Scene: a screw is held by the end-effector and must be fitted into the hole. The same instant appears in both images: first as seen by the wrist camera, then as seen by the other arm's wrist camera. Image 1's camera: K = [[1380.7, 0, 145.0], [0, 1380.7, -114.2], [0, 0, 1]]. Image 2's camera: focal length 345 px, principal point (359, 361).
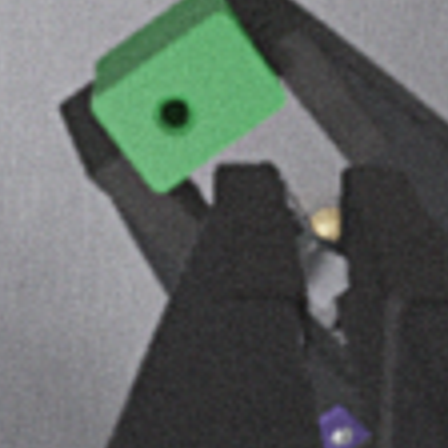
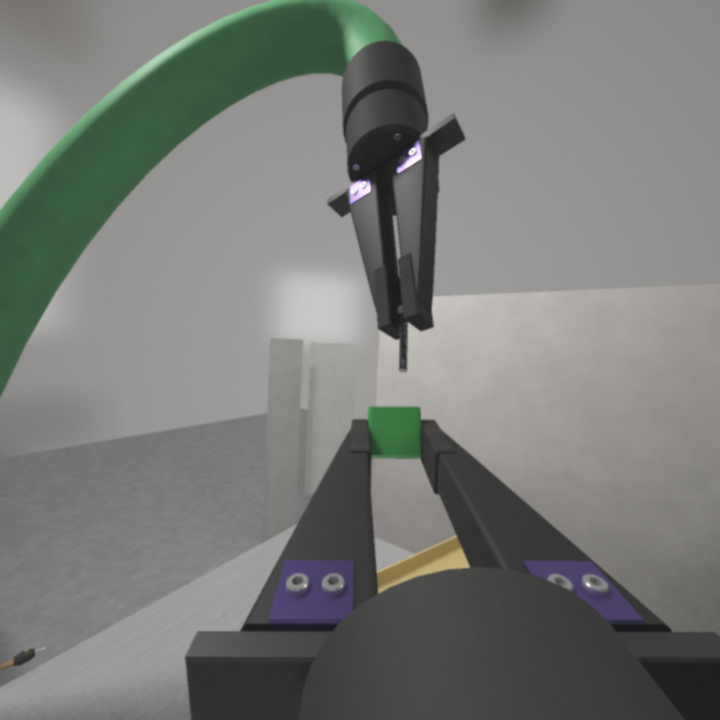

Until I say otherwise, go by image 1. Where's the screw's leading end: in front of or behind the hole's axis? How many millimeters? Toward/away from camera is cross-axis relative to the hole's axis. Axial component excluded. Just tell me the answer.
behind, 6.5 mm
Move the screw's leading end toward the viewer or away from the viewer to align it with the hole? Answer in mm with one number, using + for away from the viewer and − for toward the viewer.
-6.5
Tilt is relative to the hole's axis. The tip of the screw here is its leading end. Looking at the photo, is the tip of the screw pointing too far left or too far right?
It's pointing too far left.
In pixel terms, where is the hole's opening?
(175, 115)
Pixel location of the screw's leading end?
(263, 173)
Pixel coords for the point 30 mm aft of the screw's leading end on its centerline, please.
(305, 249)
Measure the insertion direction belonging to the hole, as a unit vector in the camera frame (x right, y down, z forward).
[-0.04, -0.14, 0.99]
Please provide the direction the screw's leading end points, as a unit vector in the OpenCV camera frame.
[-0.10, -0.13, 0.99]
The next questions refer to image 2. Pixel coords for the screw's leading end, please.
(402, 371)
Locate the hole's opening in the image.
(387, 410)
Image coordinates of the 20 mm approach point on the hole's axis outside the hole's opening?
(386, 376)
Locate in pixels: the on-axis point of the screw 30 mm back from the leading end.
(404, 321)
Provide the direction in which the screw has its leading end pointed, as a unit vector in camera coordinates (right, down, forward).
[-0.06, 0.95, -0.32]
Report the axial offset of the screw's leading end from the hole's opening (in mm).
19.7 mm
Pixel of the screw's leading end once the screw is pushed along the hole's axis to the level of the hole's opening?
(404, 406)
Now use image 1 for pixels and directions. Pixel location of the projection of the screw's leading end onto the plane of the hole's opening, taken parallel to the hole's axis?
(250, 133)
